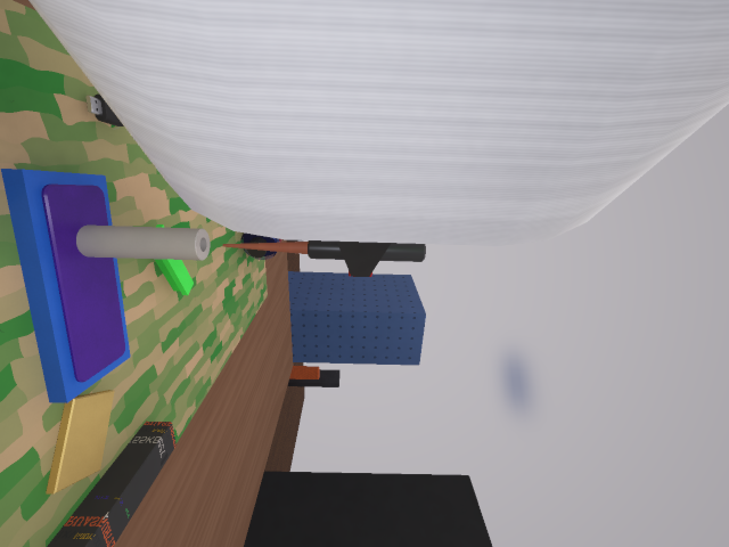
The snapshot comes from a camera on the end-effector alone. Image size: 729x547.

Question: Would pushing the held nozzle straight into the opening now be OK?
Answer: Yes. It's lined up and straight, so push it straight in.
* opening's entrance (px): (203, 244)
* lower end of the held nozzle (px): (223, 245)
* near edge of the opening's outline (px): (199, 244)
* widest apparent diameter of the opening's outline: 14 px
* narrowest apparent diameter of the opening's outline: 7 px
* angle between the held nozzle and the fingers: 90°
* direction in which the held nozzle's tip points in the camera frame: [-1.00, -0.03, -0.02]
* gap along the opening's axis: 9.5 mm
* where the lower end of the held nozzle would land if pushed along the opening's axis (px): (203, 244)
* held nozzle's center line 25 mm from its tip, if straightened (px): (274, 246)
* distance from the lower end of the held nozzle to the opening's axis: 0.2 mm
